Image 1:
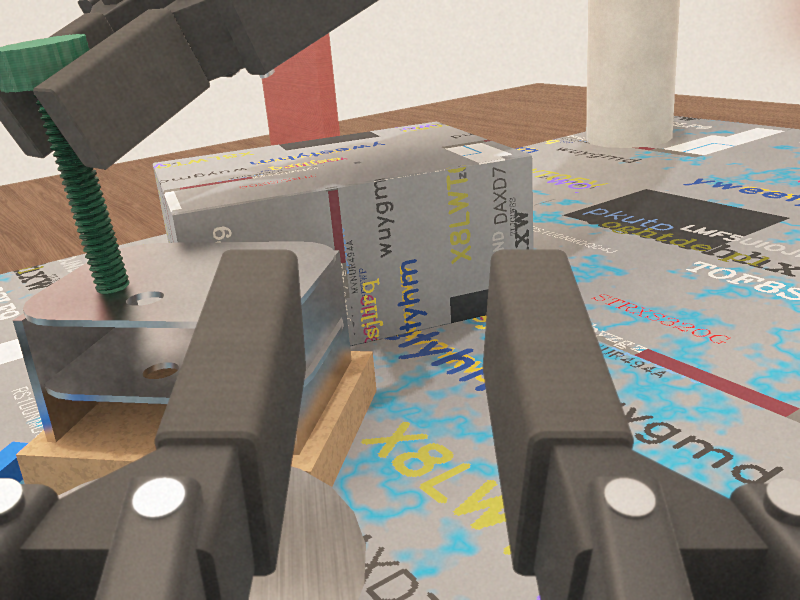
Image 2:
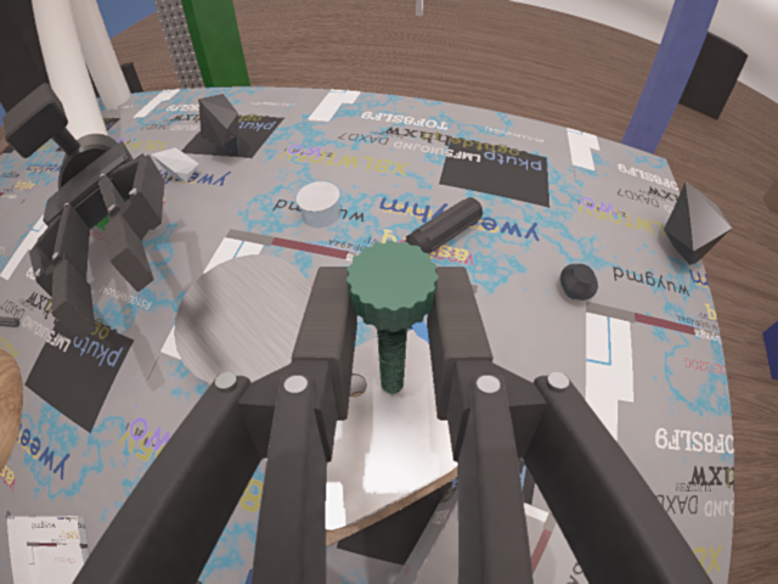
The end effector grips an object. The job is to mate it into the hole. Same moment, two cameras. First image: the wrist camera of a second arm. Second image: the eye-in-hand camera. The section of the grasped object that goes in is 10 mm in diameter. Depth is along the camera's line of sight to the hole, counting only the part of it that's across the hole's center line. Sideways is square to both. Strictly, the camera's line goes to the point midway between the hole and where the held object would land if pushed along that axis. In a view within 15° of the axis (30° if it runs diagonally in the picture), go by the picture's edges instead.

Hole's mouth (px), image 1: (145, 298)
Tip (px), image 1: (113, 287)
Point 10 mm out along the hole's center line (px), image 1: (138, 265)
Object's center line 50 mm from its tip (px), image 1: (61, 118)
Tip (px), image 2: (392, 383)
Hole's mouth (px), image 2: (354, 385)
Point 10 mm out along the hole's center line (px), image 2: (352, 376)
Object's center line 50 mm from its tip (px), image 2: (392, 315)
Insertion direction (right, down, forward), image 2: [0.00, 0.56, 0.83]
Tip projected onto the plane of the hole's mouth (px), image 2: (392, 384)
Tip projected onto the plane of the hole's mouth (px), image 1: (113, 288)
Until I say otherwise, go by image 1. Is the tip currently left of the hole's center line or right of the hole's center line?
Left
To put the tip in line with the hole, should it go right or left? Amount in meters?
Right, 0.0078 m
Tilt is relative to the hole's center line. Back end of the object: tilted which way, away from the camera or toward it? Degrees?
Toward the camera, 2°
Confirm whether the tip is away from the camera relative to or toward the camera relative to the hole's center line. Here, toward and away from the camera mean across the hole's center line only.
Away
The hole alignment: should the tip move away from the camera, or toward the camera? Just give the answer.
Toward
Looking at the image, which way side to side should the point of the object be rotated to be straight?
Left
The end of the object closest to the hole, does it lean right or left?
It leans right.
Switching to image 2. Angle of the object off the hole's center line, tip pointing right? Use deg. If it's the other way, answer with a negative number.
0
